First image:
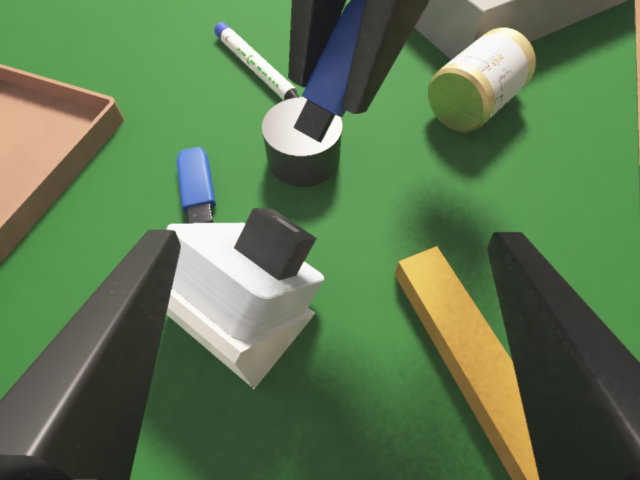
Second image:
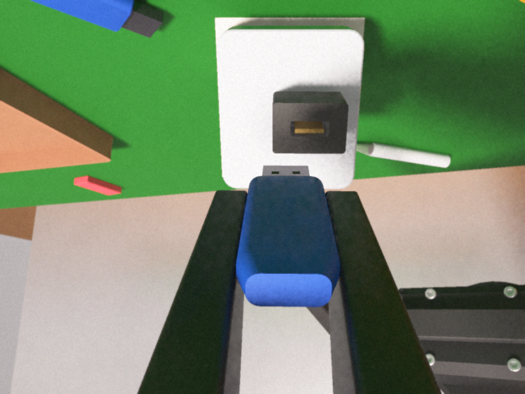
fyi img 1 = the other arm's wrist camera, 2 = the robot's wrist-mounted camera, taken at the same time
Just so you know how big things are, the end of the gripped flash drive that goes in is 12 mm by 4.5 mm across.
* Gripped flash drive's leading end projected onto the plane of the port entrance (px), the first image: (267, 213)
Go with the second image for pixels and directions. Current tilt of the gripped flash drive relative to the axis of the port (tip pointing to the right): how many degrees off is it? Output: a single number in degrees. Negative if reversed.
0
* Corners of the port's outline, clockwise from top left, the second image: (290, 121), (329, 121), (328, 136), (290, 136)
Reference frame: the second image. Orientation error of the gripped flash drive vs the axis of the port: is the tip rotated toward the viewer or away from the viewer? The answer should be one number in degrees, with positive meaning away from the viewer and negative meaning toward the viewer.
0
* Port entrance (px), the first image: (285, 223)
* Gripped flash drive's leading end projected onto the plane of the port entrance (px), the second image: (284, 135)
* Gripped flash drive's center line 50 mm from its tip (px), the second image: (288, 279)
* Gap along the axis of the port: 35.0 mm
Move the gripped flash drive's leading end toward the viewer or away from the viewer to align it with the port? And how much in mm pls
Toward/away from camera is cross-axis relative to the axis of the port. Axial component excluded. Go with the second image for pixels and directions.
Toward, 1.1 mm
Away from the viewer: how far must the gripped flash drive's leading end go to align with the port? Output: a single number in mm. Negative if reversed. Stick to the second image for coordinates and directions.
-1.1
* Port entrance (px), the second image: (309, 129)
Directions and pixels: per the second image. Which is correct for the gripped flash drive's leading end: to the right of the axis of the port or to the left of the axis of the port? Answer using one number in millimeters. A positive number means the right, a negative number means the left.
-8.5
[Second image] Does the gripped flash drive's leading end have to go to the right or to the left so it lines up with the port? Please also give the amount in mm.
Right, 8.5 mm
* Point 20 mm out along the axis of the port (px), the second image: (313, 147)
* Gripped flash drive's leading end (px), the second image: (285, 173)
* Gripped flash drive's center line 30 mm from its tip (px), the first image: (344, 62)
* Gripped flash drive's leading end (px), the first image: (307, 135)
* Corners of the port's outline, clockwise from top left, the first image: (270, 215), (276, 215), (300, 231), (294, 231)
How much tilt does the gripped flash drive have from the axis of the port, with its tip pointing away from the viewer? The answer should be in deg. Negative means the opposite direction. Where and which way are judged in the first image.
0
